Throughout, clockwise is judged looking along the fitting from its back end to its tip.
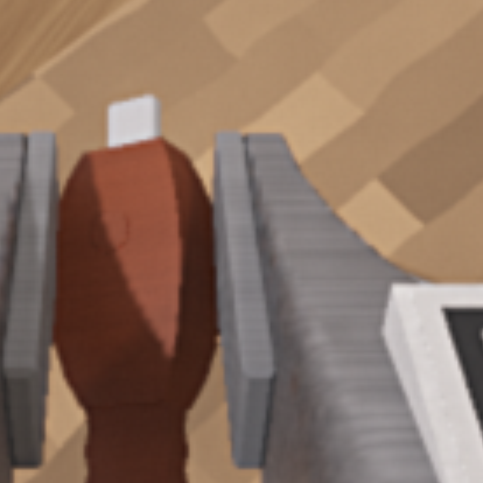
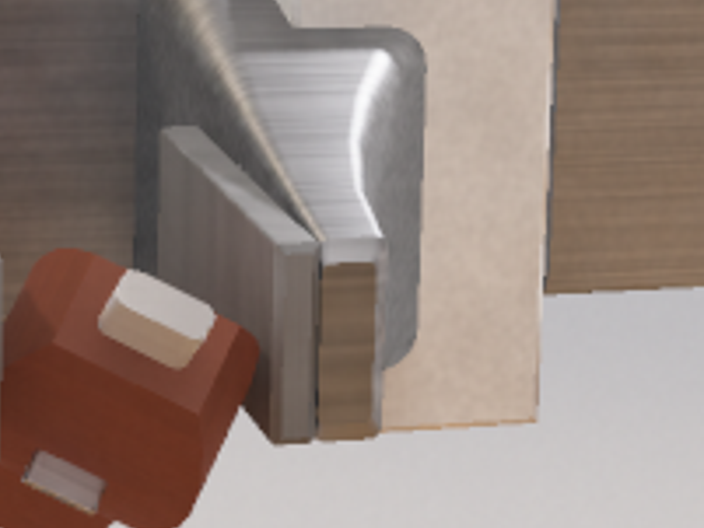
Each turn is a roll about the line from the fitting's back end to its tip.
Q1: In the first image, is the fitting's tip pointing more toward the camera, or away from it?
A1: away

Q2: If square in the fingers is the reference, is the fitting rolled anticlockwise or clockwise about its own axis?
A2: anticlockwise
